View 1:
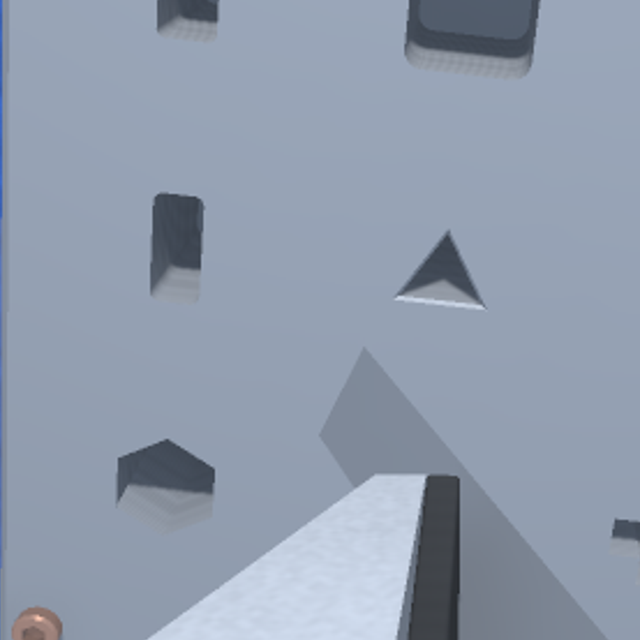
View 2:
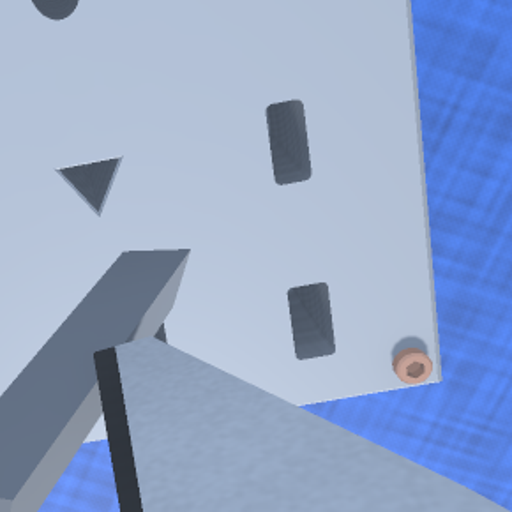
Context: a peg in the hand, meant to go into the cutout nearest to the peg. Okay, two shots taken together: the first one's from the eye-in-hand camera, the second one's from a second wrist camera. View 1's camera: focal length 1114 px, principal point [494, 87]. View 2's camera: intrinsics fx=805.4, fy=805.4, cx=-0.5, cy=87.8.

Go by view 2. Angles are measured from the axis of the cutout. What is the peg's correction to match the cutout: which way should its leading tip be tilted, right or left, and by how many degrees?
Left, 30.7 degrees

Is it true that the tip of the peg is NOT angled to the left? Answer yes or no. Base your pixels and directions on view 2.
yes

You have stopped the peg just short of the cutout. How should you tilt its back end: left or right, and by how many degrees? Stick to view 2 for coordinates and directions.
Right, 30.7°

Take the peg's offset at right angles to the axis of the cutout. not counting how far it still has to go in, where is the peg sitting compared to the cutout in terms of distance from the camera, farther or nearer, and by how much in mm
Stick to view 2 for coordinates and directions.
farther, 2 mm

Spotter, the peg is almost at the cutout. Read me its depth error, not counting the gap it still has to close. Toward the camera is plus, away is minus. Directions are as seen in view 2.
-2 mm

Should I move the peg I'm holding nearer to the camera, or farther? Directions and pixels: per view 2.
I should move it nearer.

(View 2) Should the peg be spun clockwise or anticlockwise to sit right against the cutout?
clockwise

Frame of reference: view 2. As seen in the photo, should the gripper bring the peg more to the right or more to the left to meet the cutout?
It should bring it more to the left.
